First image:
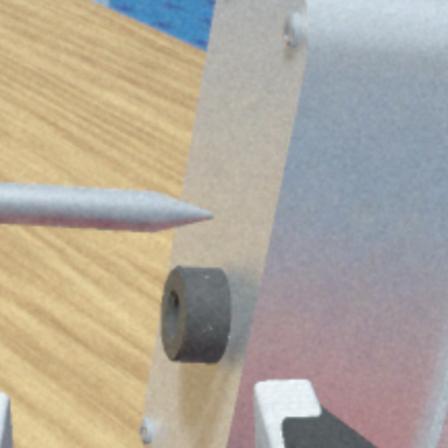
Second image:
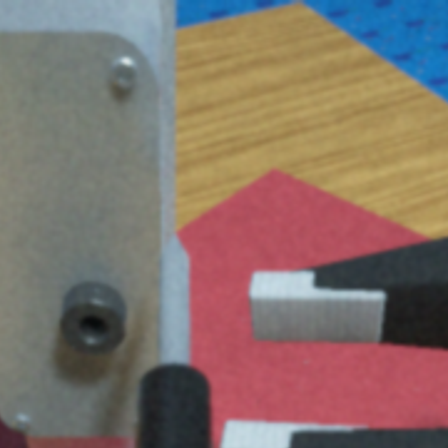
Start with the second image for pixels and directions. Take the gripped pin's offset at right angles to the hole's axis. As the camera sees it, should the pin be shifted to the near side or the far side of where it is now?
the far side
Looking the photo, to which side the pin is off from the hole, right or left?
Right
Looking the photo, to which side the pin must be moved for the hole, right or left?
Left
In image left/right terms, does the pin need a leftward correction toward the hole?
Yes
